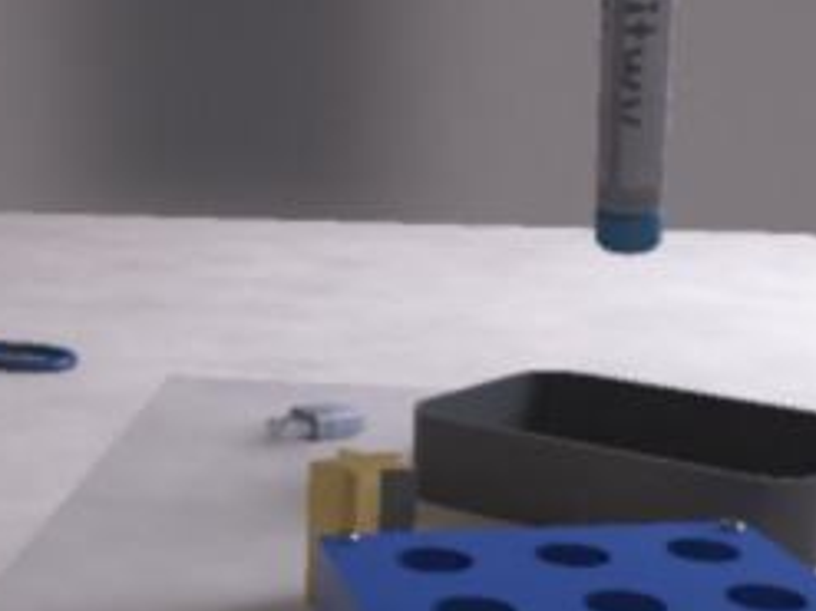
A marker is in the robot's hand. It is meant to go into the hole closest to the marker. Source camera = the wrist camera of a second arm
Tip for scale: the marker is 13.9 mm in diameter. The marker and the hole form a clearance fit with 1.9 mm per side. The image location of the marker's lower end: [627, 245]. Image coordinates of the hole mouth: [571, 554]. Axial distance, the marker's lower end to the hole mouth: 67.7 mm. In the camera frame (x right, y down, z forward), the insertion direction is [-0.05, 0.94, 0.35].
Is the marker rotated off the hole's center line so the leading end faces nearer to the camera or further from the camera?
Further
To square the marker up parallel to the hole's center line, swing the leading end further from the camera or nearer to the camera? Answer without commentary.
Nearer
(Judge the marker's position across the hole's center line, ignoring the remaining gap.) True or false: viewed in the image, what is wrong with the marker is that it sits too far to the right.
True
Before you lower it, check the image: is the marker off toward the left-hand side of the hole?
No
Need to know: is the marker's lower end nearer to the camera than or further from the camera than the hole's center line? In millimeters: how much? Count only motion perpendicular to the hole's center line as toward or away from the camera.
Can't tell exactly from this view: somewhere between 0.0 mm and 11.0 mm further. A closer look or another angle would help.
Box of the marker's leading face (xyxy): [599, 236, 656, 255]
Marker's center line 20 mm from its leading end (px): [632, 148]
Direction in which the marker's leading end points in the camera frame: [0.02, 0.84, 0.55]
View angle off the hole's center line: 72°
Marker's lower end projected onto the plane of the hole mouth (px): [599, 553]
